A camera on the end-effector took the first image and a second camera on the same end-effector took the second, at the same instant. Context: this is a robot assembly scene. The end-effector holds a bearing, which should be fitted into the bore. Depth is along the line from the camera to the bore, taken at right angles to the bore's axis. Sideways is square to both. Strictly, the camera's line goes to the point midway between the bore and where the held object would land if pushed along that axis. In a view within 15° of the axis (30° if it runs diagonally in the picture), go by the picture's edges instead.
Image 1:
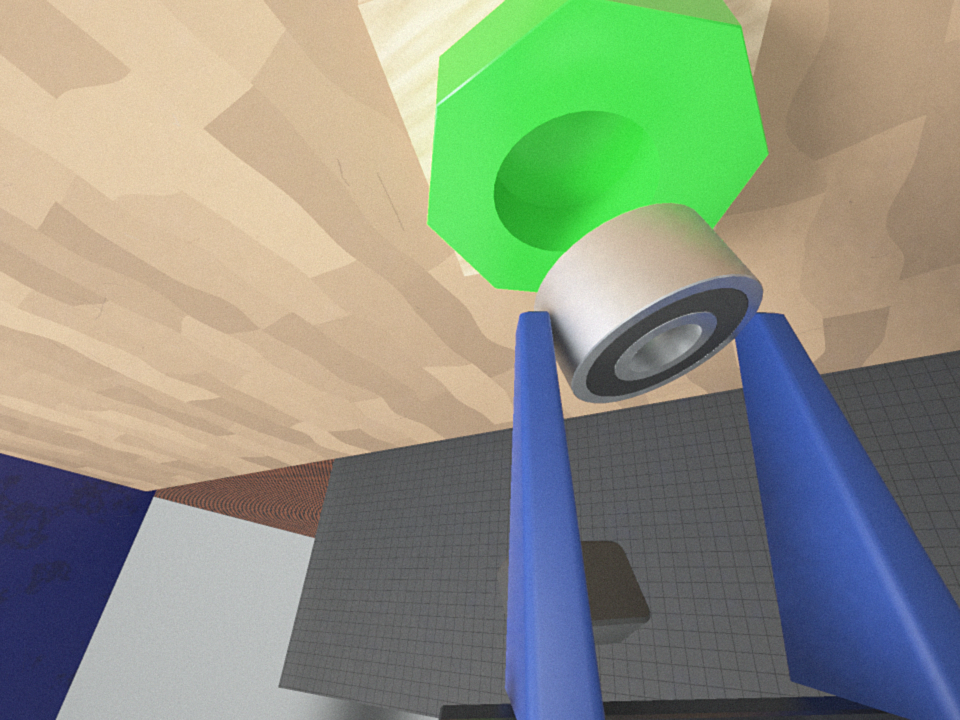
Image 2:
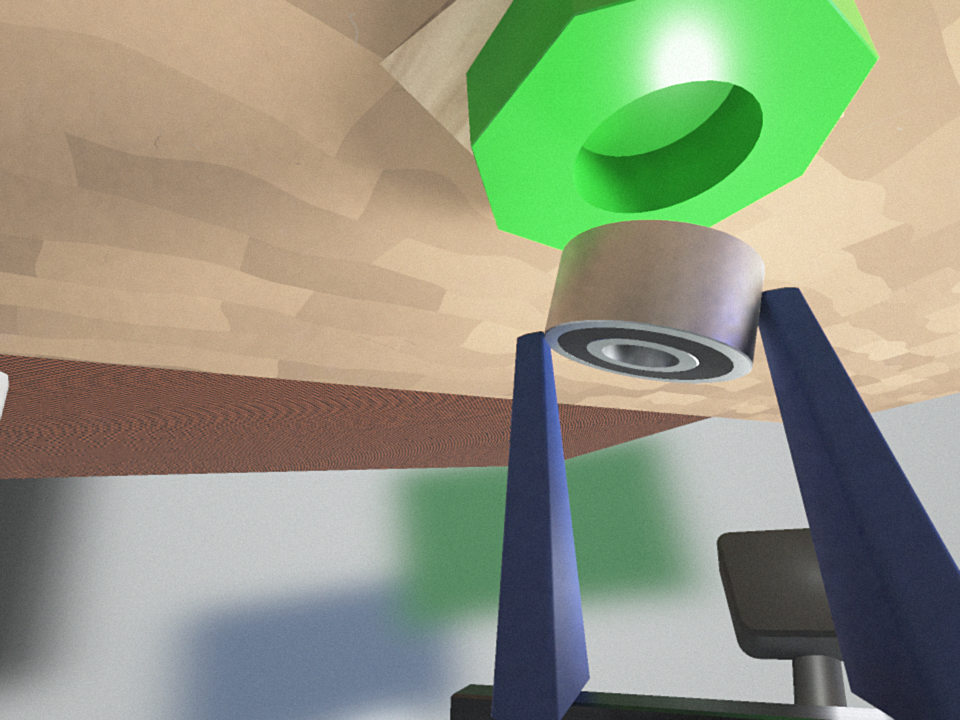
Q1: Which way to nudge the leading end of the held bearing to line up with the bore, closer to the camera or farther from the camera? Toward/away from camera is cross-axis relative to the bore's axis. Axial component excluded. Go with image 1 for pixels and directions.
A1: closer
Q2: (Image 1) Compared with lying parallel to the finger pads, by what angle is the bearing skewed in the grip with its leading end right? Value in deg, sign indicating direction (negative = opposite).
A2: -18
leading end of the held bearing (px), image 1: (618, 280)
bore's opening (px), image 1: (574, 191)
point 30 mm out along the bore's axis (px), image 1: (590, 269)
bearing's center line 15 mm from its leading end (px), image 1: (649, 326)
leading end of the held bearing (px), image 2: (654, 270)
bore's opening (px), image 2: (662, 158)
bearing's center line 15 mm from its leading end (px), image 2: (644, 328)
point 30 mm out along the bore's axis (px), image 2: (684, 259)
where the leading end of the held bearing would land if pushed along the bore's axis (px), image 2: (633, 162)
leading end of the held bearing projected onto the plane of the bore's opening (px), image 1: (598, 197)
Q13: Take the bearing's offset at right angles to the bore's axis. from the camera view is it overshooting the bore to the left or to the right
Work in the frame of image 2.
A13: to the left
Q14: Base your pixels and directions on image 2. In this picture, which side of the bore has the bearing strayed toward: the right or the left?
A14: It has strayed toward the left.
